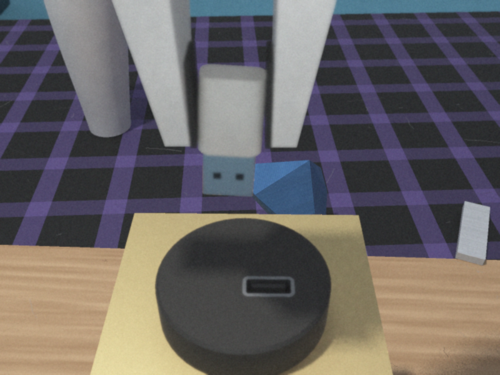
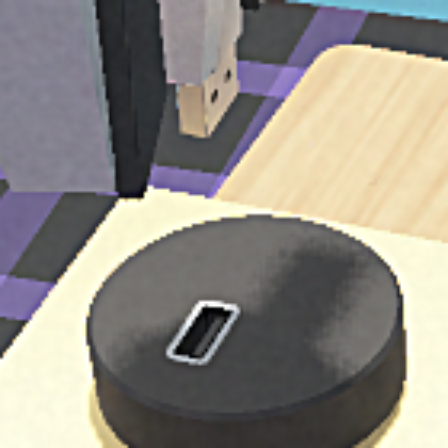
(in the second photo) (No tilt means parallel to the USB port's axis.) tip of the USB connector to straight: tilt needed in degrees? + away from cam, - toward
-5°

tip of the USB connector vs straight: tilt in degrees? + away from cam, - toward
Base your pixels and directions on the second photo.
+5°

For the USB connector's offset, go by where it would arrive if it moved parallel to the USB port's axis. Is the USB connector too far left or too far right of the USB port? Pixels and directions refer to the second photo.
right

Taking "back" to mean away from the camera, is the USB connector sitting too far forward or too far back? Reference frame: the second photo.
too far back

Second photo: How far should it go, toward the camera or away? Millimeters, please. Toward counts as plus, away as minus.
+9.1 mm

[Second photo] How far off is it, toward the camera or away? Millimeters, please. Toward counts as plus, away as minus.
-9.1 mm
